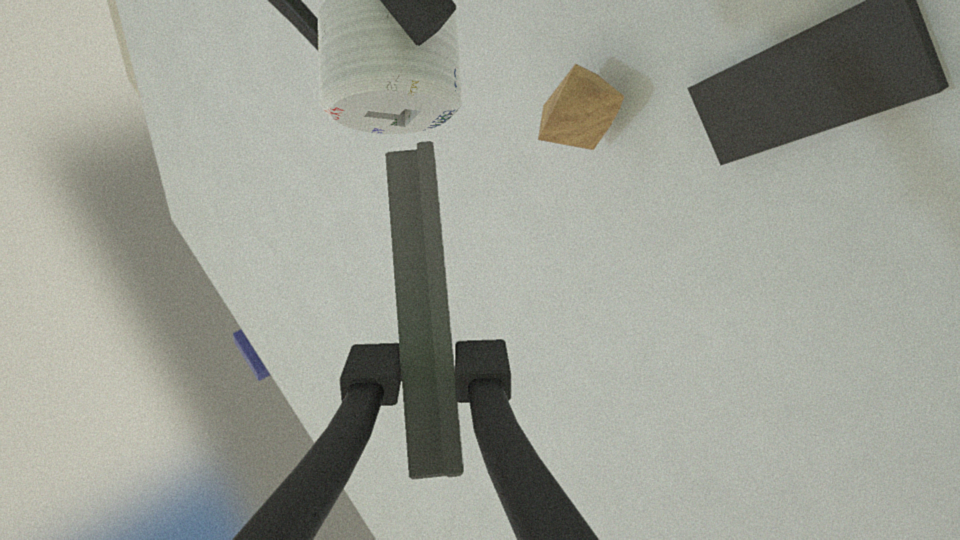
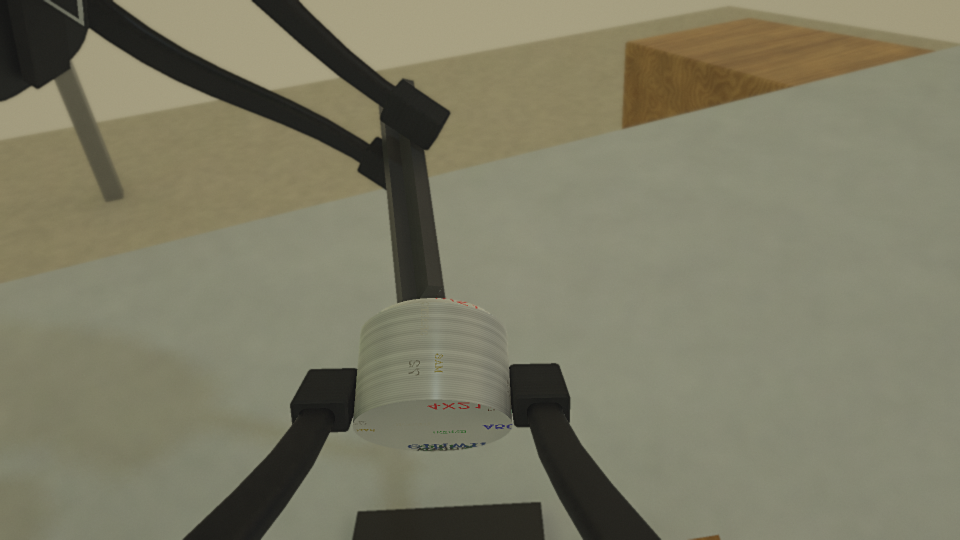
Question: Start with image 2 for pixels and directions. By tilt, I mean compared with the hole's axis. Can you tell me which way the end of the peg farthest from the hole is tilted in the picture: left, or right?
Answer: Left

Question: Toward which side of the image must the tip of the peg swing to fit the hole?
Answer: Left

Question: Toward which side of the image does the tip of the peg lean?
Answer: Right

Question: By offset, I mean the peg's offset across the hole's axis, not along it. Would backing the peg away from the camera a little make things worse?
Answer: Yes

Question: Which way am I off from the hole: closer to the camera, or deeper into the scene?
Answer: Deeper into the scene.

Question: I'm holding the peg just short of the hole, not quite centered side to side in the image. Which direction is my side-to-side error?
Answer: Leftward.

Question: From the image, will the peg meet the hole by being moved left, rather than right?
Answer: No
